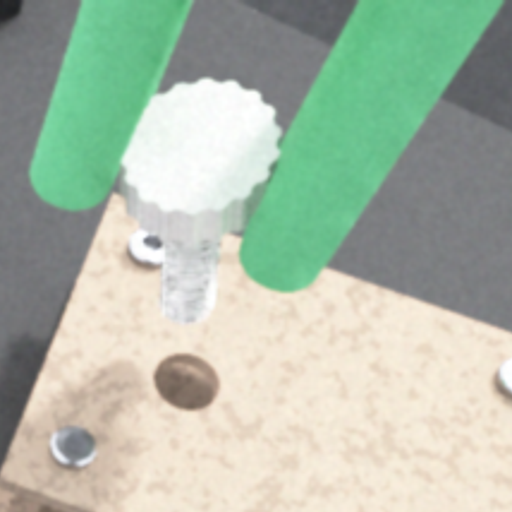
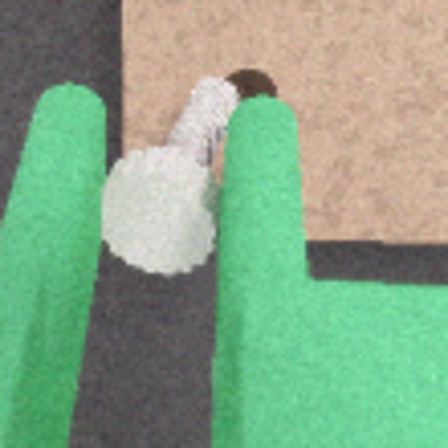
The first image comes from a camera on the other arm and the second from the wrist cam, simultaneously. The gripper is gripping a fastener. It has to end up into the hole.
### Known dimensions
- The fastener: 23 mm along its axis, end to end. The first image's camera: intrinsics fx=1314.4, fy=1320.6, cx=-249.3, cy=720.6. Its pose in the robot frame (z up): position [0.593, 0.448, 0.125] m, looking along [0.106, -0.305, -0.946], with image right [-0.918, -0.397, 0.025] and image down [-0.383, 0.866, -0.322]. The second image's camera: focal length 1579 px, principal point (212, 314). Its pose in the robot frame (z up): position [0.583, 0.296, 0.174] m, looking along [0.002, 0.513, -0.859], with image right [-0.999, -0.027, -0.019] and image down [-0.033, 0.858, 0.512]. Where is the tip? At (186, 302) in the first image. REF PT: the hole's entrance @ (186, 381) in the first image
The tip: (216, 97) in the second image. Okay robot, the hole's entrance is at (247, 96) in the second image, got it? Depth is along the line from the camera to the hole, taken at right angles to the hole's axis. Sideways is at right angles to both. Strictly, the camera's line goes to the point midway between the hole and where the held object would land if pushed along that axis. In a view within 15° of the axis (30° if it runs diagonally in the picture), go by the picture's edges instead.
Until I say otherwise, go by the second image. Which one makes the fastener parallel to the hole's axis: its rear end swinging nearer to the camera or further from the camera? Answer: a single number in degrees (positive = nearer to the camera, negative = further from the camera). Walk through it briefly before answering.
Tip at (216, 97)
20 mm back along its center line: (161, 209)
If it were straight, that would be at (212, 181)
The difference has a component of 32.7 px further from the camera
At about 9.53 px/mm, that's 32.7 / 9.53 = 3.4 mm
Its rear end leans asin(3.4 / 20) = 10° that way, so its tip points nearer to the camera
Answer: 10
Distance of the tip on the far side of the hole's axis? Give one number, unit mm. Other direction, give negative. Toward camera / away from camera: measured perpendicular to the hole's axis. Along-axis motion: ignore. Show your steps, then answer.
The second image: tip at (216, 97), hole at (247, 96)
The first image: tip at (186, 302), hole at (186, 381)
Let g be the gap along the axis, d the offset away from the second image's camera, and s the offset to the right in the second image
s ≈ -3.3 mm
In the second image it looks 0.0 mm out along the axis: 0.39 g + 0.92 d + 0.02 s = 0.0
In the first image it looks 6.1 mm out along the axis: 0.61 g - 0.78 d + 0.13 s = 6.1
Solving: g = 7.0 mm, d = -2.9 mm
Answer: -2.9
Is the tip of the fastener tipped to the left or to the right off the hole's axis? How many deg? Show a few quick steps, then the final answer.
Tip at (216, 97)
20 mm back along its center line: (161, 209)
If it were straight, that would be at (212, 181)
The difference has a component of 51.2 px to the left
At about 10.62 px/mm, that's 51.2 / 10.62 = 4.8 mm
Its rear end leans asin(4.8 / 20) = 14° that way, so its tip points to the right
Answer: Right, 14 degrees
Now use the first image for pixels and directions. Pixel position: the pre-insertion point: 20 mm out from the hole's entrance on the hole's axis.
(267, 246)
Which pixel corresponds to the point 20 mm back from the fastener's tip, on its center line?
(197, 166)
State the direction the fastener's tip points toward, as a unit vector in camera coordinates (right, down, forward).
[0.26, 0.25, 0.93]
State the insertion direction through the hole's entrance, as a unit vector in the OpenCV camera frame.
[-0.02, 0.32, 0.95]
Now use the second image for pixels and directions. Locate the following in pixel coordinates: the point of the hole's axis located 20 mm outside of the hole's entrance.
(248, 177)
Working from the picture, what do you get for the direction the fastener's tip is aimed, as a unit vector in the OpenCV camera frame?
[0.26, -0.63, 0.73]
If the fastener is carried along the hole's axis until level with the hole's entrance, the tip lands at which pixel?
(217, 71)
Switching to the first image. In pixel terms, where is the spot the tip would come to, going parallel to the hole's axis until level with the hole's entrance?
(162, 346)
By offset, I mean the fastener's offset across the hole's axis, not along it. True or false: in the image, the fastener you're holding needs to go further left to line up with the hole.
False
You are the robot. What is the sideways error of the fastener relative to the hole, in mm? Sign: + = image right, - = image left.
-3.7 mm
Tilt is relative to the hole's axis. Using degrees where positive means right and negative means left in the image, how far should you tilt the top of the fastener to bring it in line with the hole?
12°
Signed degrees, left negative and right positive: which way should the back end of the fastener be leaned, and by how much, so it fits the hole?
+12°
